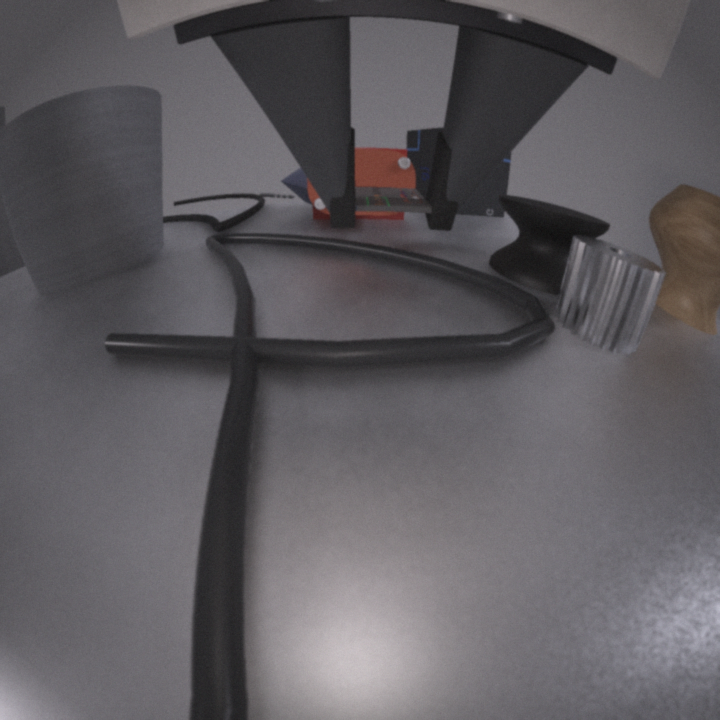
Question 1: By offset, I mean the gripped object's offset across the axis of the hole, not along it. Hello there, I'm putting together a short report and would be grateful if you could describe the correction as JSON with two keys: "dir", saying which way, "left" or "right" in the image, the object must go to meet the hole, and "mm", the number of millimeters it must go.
{"dir": "left", "mm": 6.3}
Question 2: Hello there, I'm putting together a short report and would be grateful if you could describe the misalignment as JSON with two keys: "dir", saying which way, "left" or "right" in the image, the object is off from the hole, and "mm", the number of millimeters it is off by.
{"dir": "right", "mm": 6.3}
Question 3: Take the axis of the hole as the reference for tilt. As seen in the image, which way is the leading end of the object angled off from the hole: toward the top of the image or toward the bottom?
top
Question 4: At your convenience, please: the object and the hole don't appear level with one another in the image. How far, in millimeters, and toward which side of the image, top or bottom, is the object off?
Toward the top, 1.0 mm
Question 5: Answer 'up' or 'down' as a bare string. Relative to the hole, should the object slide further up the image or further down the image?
down
